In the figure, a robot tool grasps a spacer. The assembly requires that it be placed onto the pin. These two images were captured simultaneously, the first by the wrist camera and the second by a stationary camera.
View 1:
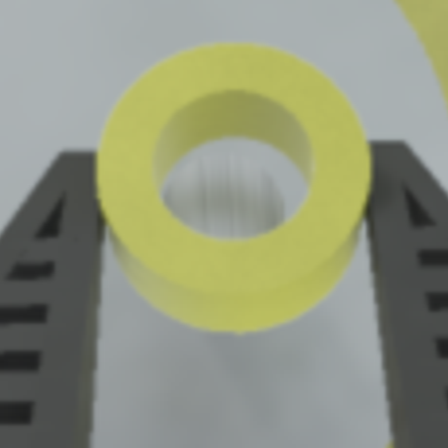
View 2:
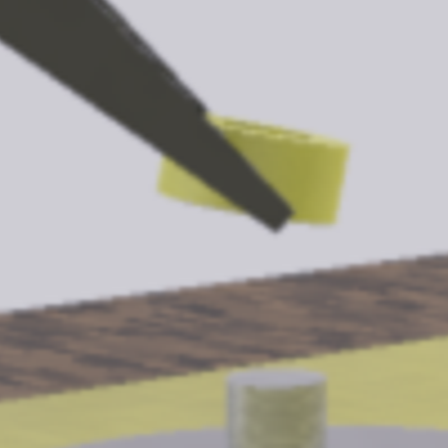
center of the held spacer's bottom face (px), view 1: (234, 208)
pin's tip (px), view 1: (223, 214)
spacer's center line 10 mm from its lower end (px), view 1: (233, 169)
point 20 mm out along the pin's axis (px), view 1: (230, 178)
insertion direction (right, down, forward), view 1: [-0.05, 0.31, 0.95]
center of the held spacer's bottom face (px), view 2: (245, 208)
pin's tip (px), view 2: (276, 378)
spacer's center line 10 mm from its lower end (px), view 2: (258, 138)
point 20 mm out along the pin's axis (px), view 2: (274, 238)
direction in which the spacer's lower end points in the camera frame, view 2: [-0.17, 0.98, 0.09]
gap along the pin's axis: 24.4 mm
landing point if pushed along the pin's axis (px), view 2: (247, 378)
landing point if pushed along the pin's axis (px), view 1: (225, 248)
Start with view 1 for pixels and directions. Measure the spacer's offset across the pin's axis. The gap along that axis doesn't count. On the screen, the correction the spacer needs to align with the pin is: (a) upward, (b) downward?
(a) upward
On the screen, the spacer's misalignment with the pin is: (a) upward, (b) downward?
(b) downward
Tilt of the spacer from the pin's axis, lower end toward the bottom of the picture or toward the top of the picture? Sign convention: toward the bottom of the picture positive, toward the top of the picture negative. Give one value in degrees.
+11
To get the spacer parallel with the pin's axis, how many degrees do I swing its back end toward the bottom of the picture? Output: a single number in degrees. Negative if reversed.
+11
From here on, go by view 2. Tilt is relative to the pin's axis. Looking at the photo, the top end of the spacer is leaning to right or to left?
right
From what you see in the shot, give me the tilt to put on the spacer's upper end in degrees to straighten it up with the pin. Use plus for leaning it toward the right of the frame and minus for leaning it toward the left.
-11°
